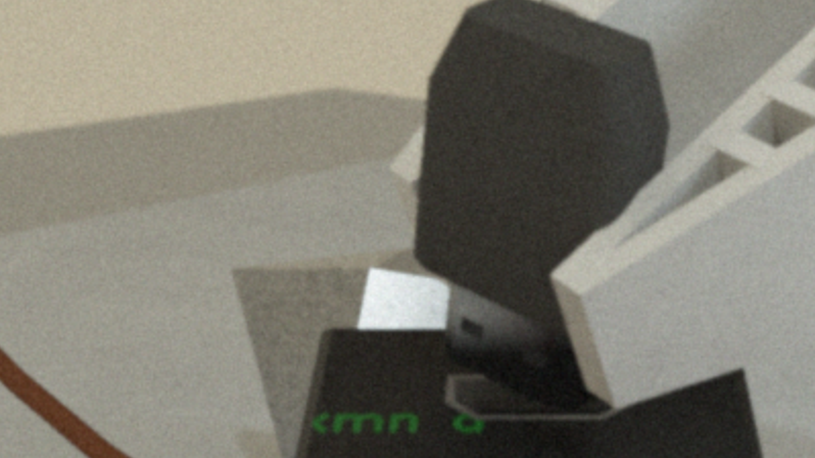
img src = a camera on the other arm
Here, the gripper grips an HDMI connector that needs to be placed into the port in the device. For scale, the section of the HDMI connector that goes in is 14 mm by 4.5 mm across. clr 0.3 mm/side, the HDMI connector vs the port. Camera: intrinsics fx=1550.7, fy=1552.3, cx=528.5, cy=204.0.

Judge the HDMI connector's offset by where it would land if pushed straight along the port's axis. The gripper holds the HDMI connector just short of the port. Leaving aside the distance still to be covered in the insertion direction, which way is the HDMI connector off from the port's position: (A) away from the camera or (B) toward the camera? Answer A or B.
B

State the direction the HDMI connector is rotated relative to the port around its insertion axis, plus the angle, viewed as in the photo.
clockwise, 35°

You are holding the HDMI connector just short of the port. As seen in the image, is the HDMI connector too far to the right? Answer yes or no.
No

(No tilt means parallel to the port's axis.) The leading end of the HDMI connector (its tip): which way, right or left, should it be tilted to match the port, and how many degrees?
Right, 6°
